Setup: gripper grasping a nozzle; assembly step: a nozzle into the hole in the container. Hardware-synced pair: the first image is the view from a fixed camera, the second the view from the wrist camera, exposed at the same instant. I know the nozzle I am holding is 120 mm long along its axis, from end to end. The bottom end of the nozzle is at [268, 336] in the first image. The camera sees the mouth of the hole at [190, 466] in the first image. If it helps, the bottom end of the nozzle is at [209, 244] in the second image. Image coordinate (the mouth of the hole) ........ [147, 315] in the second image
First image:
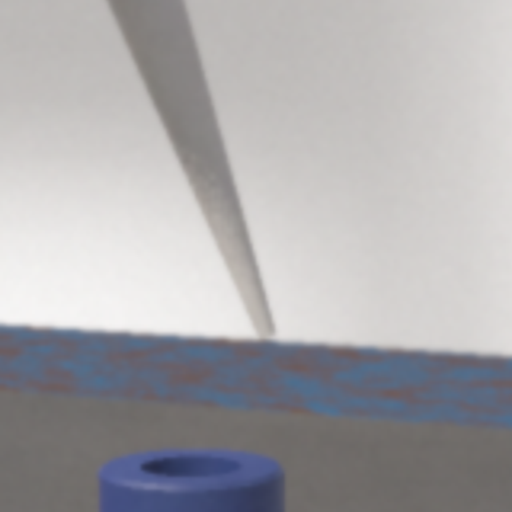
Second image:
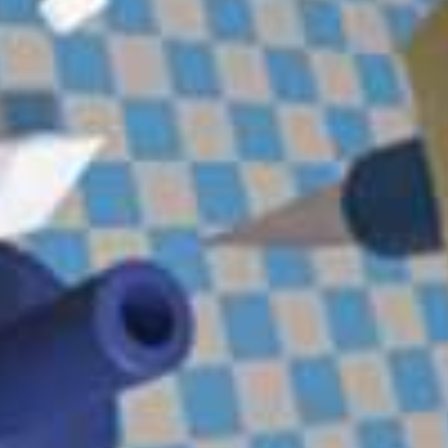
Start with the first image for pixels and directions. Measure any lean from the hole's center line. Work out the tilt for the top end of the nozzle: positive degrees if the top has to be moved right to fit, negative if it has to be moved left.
+19.0°
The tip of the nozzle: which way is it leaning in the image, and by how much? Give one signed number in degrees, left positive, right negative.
-19.0°
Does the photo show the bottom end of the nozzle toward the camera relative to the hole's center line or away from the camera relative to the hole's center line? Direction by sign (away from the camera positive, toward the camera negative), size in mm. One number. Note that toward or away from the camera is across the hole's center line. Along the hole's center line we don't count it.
2.6
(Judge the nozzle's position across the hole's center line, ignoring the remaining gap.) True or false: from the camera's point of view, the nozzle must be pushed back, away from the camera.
False
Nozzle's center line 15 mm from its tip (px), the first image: [205, 164]
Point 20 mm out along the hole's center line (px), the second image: [246, 269]
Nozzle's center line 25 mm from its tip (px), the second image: [303, 222]
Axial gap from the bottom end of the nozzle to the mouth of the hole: 10.2 mm
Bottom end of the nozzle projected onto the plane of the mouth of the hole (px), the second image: [161, 268]
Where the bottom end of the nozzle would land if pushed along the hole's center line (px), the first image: [269, 459]
